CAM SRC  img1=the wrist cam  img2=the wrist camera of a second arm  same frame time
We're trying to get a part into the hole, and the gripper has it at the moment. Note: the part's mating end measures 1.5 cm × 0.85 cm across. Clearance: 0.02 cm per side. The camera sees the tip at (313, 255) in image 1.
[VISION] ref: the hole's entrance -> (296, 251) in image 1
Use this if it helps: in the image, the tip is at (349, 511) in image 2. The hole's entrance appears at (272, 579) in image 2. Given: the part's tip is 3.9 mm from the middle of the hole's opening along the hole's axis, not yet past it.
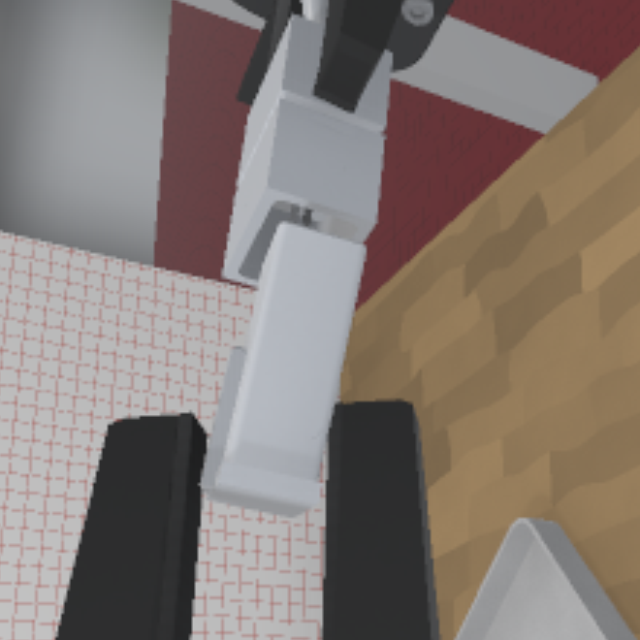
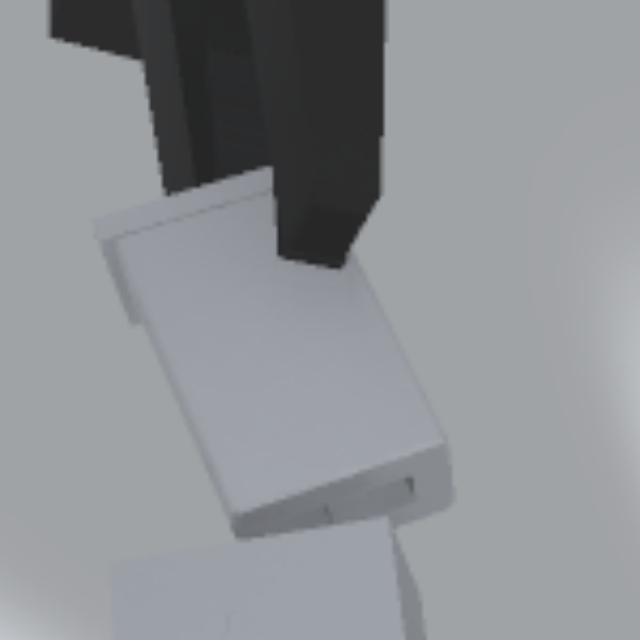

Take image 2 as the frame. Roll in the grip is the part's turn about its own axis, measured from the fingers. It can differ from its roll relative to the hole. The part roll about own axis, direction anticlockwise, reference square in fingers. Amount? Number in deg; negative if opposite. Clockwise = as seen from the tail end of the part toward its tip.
-22.3

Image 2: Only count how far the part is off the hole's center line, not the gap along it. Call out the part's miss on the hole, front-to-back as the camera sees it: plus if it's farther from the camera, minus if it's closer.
-1 mm

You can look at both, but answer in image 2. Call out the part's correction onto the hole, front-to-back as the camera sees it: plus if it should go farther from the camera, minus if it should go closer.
+1 mm

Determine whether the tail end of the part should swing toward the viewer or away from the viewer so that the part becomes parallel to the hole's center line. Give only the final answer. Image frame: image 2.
toward

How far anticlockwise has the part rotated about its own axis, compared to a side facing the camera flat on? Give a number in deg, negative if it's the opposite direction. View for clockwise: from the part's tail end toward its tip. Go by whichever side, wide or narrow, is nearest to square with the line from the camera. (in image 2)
7.0

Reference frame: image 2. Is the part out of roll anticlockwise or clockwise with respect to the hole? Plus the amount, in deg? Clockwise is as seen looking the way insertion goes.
anticlockwise, 6.5°

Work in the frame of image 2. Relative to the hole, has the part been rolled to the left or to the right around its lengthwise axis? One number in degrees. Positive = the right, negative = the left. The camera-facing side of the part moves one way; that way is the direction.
6.5
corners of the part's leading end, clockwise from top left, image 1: (280, 218), (369, 244), (340, 286), (262, 264)
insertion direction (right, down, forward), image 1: [0.02, -0.91, 0.41]
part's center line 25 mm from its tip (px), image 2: (221, 236)
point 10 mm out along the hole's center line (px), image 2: (258, 449)
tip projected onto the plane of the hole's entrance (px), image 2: (356, 562)
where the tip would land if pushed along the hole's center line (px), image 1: (316, 223)

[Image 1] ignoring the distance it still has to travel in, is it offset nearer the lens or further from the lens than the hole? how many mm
nearer the lens, 5 mm

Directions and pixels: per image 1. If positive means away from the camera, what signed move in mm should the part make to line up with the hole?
+5 mm

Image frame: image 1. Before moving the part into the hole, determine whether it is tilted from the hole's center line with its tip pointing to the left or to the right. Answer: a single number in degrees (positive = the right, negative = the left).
4.8

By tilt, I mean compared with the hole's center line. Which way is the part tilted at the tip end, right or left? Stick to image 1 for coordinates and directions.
Right
